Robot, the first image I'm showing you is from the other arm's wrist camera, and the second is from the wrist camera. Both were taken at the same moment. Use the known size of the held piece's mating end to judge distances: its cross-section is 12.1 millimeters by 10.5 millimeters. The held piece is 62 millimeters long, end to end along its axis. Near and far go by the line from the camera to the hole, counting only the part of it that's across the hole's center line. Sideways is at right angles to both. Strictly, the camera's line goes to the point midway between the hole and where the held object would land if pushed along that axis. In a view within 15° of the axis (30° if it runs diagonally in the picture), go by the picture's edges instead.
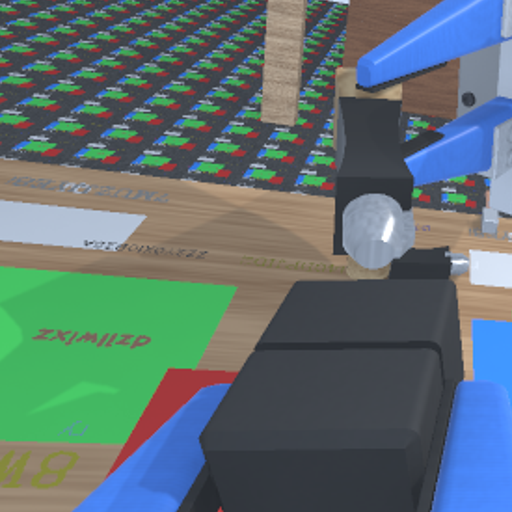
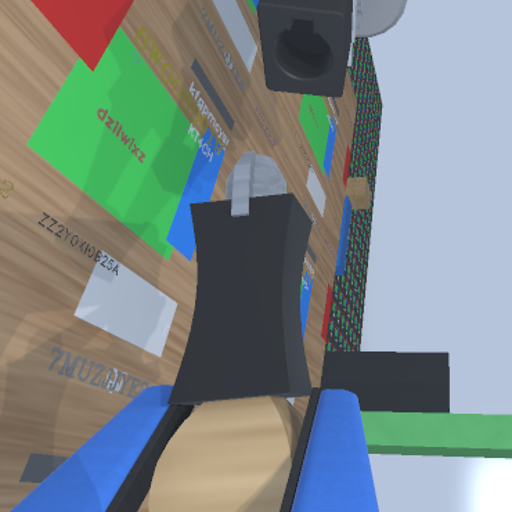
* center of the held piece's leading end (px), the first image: (375, 254)
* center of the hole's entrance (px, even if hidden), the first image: (382, 331)
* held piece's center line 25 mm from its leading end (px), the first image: (370, 173)
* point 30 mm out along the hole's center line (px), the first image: (426, 212)
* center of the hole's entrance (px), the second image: (302, 55)
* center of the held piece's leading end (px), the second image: (257, 162)
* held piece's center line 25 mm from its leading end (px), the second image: (251, 294)
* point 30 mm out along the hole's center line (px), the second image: (275, 153)
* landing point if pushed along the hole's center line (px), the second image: (281, 85)
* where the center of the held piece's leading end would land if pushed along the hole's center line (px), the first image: (325, 361)
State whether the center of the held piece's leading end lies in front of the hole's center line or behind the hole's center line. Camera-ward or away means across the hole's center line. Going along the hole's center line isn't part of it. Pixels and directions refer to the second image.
behind
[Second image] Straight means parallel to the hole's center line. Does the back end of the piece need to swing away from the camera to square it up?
No
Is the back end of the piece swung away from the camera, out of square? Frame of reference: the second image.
Yes
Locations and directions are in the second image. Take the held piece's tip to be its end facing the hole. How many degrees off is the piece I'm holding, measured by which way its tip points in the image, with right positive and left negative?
-11.6°
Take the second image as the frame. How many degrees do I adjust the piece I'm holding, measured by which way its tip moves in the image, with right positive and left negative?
11.6°
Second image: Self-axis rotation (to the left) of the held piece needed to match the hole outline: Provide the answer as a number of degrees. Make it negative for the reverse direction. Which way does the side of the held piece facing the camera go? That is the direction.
-11.5
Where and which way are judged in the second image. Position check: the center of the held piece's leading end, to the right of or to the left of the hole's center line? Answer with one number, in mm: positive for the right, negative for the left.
-2
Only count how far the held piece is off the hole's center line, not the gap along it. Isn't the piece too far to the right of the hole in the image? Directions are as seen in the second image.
No
